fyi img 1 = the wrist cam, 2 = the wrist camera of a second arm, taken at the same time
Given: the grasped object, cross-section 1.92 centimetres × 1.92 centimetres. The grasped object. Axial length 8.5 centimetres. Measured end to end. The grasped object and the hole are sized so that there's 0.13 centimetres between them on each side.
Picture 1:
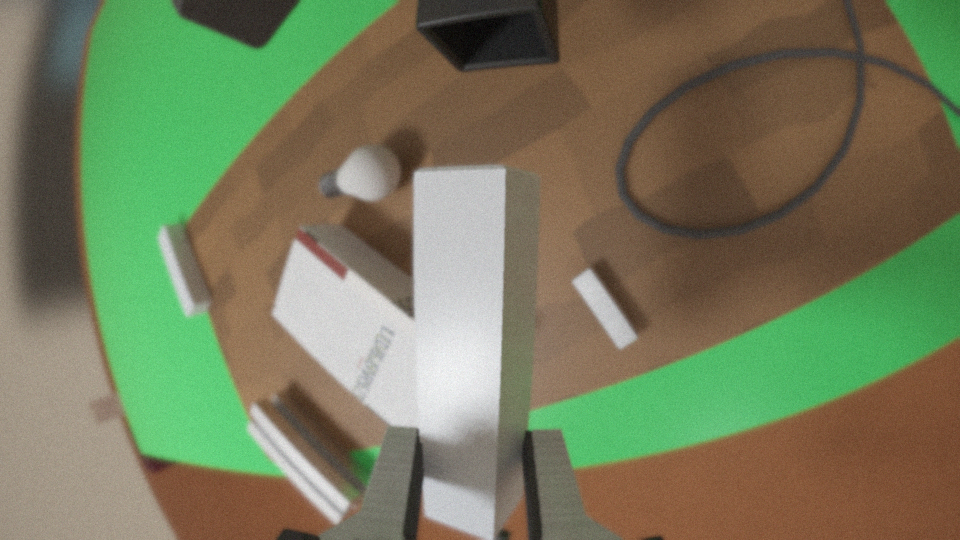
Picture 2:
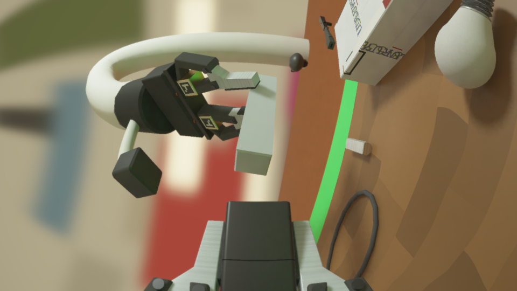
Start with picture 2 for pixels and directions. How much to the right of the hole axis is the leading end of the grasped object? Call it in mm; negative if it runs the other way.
-4
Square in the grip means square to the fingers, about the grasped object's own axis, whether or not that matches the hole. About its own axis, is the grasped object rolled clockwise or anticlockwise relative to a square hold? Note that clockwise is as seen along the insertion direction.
Anticlockwise
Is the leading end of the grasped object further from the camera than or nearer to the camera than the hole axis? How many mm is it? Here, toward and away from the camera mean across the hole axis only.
1 mm nearer
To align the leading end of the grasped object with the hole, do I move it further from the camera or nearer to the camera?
Further
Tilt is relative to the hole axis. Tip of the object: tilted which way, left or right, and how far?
5° to the left
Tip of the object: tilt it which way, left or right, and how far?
5° to the right
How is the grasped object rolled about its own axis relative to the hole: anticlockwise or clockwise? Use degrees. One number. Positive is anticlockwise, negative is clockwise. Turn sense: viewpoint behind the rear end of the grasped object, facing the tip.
8
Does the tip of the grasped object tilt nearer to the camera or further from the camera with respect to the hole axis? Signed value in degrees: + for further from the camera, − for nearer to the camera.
2
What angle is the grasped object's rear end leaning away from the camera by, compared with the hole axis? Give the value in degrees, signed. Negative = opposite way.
-2
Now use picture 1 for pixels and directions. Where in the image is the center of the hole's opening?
[493, 44]
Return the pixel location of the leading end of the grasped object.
[480, 169]
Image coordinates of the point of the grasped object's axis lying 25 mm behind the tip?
[478, 290]
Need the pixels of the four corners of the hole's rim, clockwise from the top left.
[428, 30], [530, 15], [549, 60], [464, 68]
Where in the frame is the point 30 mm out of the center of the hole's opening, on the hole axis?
[490, 170]
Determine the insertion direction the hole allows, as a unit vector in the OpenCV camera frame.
[0.02, -1.00, -0.07]
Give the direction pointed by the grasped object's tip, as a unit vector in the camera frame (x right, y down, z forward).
[0.02, -0.99, -0.16]
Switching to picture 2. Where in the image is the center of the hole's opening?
[258, 215]
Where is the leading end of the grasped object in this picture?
[252, 164]
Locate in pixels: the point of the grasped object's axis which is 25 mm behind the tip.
[256, 133]
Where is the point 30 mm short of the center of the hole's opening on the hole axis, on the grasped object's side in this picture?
[258, 166]
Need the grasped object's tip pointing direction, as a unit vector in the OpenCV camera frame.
[-0.09, 0.72, -0.68]
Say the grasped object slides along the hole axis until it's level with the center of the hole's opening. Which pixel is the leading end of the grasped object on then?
[250, 214]
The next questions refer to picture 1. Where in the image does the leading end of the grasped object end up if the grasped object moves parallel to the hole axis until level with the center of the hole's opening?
[483, 38]
